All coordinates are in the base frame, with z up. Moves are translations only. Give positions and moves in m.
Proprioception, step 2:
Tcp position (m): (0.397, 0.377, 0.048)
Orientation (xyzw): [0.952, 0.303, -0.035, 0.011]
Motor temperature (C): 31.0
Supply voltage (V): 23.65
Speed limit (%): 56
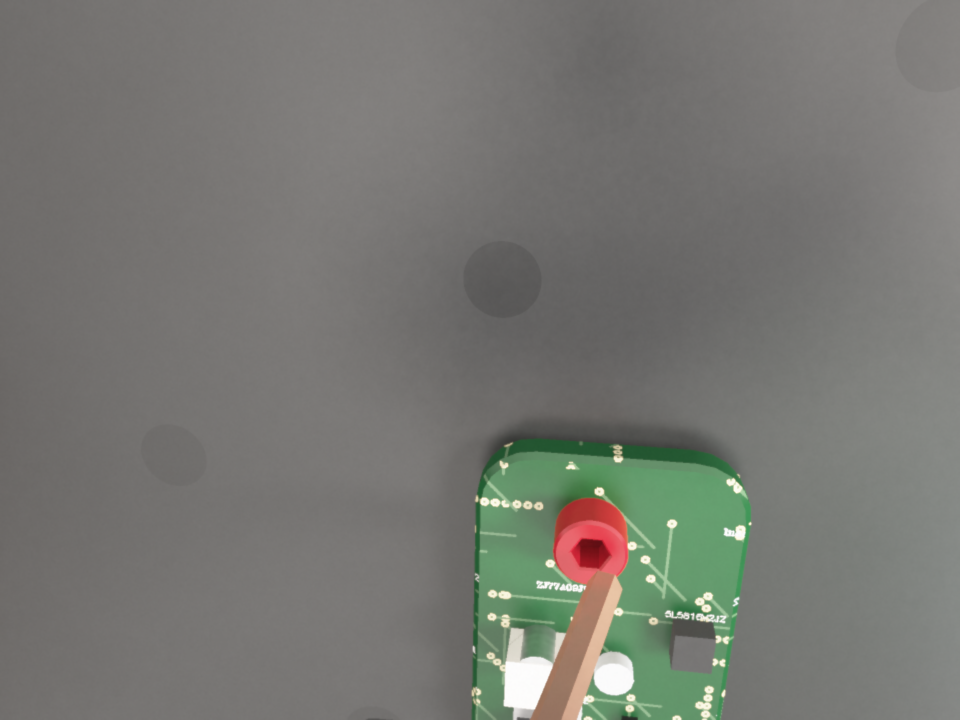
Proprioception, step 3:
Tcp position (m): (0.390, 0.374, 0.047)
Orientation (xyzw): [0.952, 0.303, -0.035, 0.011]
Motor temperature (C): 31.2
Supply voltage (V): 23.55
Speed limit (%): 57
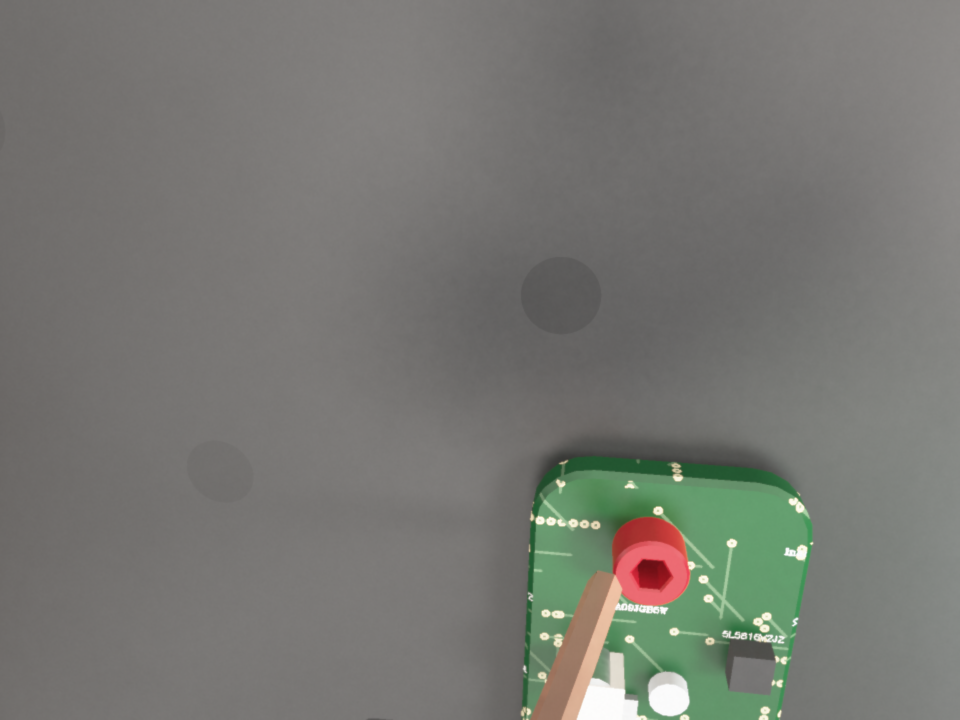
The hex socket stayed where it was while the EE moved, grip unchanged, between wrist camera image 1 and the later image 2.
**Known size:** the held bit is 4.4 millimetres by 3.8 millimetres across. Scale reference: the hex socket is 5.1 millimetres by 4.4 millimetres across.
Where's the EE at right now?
(0.390, 0.374, 0.047)
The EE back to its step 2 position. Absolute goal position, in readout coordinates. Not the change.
(0.397, 0.377, 0.048)
